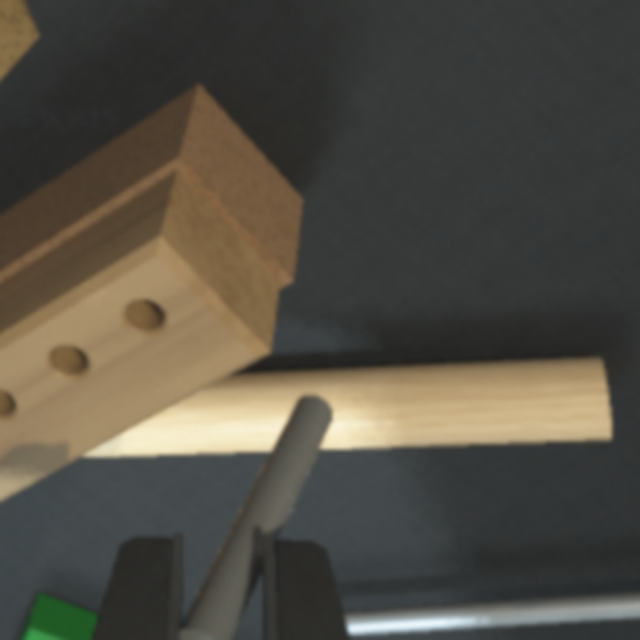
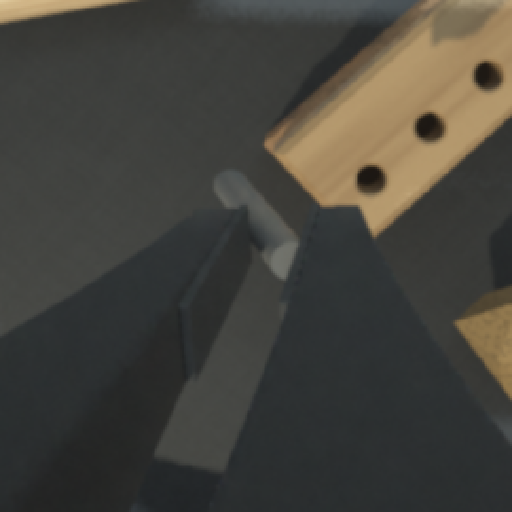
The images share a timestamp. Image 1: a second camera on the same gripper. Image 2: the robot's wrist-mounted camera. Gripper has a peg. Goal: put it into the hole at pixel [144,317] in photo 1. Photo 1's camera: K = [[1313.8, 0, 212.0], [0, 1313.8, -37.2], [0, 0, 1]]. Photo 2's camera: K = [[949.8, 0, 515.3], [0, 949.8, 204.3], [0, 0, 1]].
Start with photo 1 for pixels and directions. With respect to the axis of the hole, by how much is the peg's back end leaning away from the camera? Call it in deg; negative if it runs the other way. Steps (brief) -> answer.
If it were straight, the peg would be seen about 44° from end-on
It's seen about 39° from end-on
Its back end leans 44 - 39 = 5° toward the camera, so its tip points away from the camera
Final answer: -5
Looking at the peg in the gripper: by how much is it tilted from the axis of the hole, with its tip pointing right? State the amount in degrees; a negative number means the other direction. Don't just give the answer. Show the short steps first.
Tip at (314, 411)
30 mm back along its center line: (230, 582)
If it were straight, that would be at (297, 623)
The difference has a component of 72.8 px left
At about 9.69 px/mm, that's 72.8 / 9.69 = 7.5 mm
Its back end leans asin(7.5 / 30) = 14° that way, so its tip points right
Final answer: 14
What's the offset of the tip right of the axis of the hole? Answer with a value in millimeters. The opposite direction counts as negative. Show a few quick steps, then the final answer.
Tip at (314, 411), hole at (144, 317)
Gap along the axis ≈ 12.2 mm
Pushed straight in, it lands at (319, 344)
Its miss has a component of 177.0 px right
Scale that way ≈ 7.52 px/mm
Offset = 177.0 / 7.52 = 23.5 mm
Final answer: 23.5
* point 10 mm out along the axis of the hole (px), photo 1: (130, 370)
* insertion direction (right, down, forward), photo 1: [0.13, -0.42, 0.90]
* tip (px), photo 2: (230, 184)
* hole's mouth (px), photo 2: (371, 180)
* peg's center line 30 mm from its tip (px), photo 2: (273, 239)
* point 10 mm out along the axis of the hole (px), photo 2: (376, 187)
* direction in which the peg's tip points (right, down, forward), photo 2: [-0.45, -0.26, 0.85]
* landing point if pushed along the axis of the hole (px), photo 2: (234, 174)
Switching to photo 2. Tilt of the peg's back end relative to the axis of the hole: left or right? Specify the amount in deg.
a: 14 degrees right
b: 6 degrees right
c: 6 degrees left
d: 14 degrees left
a
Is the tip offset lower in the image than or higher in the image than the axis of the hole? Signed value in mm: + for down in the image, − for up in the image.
-1.6
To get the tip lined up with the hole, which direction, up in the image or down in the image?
down
